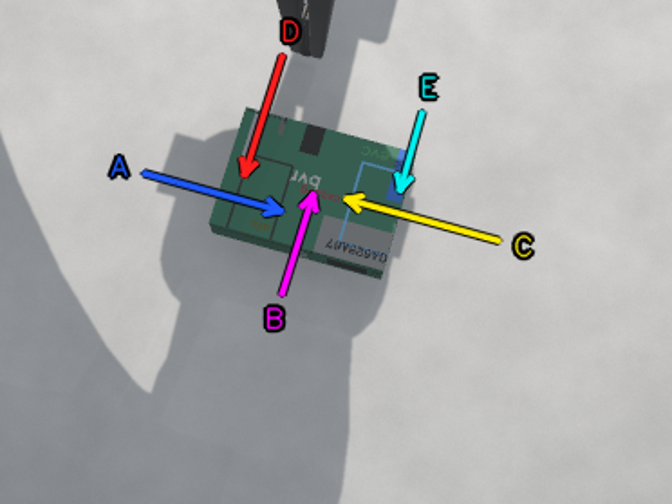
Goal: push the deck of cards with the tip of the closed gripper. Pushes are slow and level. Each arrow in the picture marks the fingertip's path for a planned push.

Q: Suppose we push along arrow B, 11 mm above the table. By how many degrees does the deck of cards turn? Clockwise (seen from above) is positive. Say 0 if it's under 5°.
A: 0
